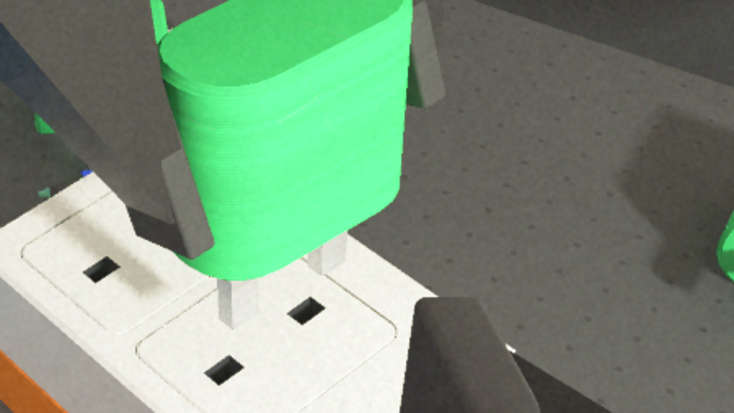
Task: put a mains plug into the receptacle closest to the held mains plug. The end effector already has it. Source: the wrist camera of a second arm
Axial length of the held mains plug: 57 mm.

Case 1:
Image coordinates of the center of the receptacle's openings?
x=265, y=340
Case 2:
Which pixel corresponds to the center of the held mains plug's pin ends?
x=283, y=292
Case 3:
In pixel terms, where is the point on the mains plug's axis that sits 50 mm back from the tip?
x=283, y=59
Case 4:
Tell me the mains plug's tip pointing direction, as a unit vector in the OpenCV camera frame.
[0.09, 0.71, 0.69]
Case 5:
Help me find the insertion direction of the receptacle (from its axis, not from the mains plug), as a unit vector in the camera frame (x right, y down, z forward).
[0.06, 0.64, 0.76]
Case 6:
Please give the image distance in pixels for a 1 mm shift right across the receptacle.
5.2
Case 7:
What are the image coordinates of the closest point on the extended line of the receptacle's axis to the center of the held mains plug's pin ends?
x=267, y=302
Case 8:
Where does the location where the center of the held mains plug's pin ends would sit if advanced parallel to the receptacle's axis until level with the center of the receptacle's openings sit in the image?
x=281, y=329
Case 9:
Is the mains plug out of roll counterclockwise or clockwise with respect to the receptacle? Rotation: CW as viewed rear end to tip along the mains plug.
clockwise
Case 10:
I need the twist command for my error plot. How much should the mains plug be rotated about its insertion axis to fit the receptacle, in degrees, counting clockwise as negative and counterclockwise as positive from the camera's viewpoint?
3°
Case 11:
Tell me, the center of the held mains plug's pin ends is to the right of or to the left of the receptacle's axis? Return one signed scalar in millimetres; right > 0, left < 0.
3.0
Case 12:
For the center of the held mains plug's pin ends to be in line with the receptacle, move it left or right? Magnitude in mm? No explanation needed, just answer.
left, 3.0 mm
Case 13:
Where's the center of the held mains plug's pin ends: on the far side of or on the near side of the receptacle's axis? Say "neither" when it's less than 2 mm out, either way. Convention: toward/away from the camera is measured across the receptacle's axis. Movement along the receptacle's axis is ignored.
far side
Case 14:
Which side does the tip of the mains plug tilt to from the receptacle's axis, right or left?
right
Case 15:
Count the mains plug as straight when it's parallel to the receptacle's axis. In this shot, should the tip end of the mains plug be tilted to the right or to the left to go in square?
It should be tilted to the left.
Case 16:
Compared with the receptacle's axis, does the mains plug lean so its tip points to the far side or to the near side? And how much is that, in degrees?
near side, 6 deg
